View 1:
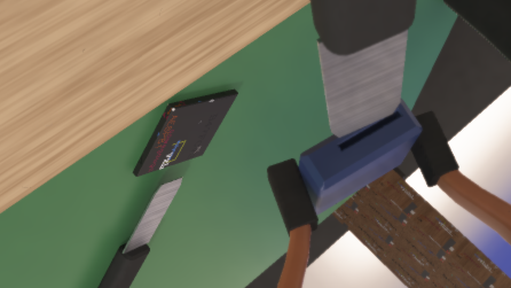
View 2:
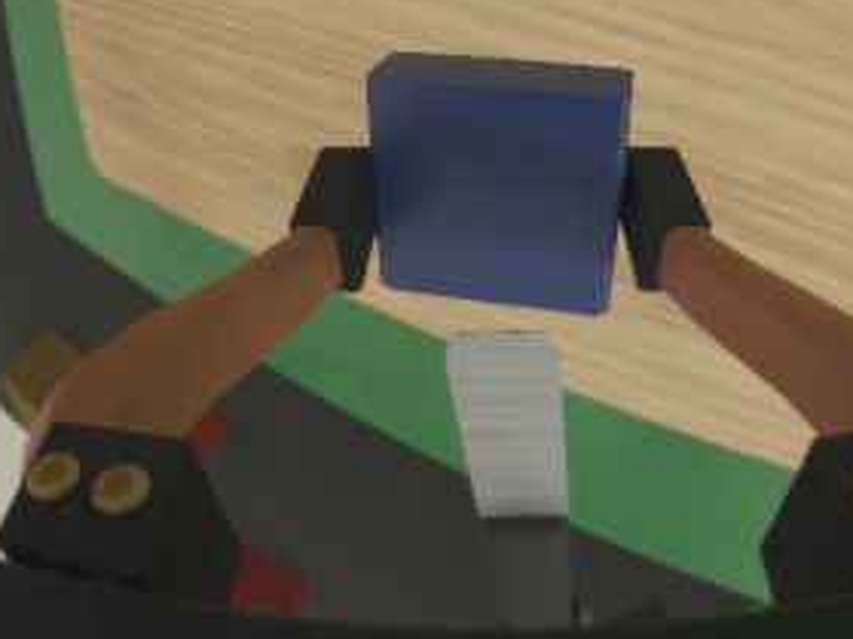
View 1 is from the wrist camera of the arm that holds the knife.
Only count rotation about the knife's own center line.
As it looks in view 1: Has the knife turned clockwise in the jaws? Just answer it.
No
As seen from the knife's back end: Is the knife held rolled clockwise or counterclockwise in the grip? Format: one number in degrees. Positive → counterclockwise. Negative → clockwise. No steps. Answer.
25
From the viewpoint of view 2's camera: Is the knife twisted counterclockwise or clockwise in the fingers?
Clockwise
